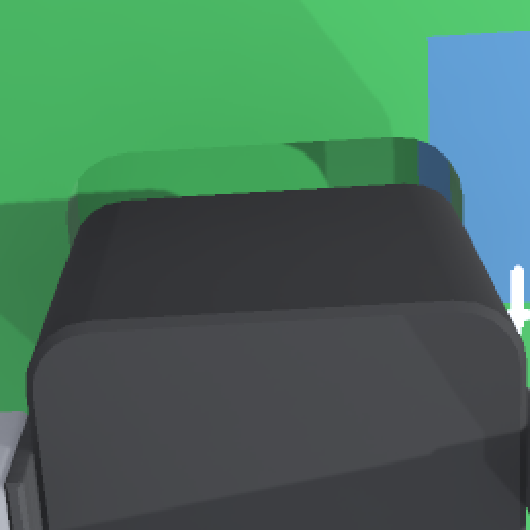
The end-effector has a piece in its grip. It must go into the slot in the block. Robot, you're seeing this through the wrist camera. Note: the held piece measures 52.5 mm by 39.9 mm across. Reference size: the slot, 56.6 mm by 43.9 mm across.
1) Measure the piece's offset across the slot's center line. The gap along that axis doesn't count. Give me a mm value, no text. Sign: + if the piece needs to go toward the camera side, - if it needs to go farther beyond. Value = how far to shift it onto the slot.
1.5
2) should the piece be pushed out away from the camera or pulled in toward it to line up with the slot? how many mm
pulled in toward the camera, 1.5 mm
